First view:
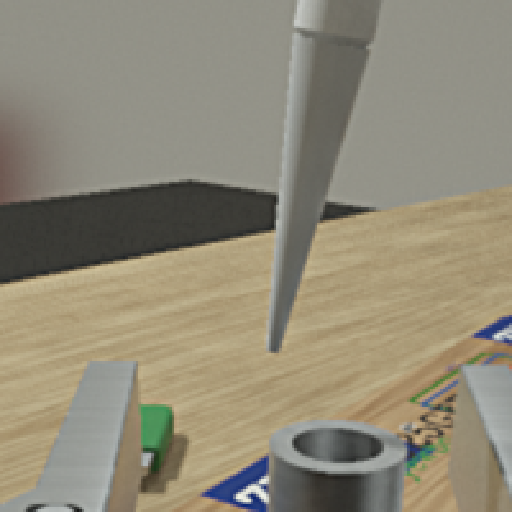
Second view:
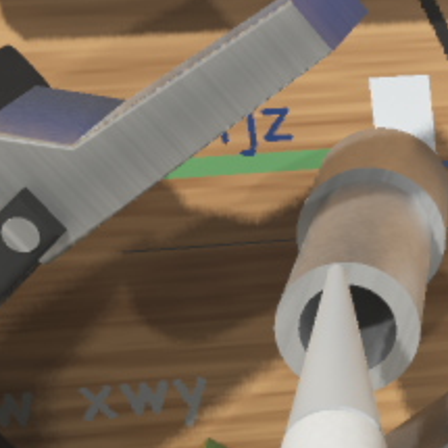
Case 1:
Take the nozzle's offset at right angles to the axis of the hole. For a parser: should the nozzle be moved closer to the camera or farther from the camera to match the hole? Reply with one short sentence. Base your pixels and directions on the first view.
It should be moved closer to the camera.
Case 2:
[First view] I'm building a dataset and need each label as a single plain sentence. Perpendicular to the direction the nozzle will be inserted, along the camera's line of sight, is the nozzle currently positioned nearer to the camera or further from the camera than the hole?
It is positioned further from the camera.
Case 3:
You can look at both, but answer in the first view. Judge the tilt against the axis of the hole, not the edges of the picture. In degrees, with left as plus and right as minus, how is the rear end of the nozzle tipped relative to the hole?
-9°
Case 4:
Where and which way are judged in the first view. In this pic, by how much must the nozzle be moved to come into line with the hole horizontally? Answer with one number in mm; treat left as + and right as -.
-9 mm
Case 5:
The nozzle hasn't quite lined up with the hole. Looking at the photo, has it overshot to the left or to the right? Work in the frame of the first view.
It has overshot to the left.
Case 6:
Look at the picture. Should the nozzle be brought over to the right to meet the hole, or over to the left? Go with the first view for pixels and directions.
right
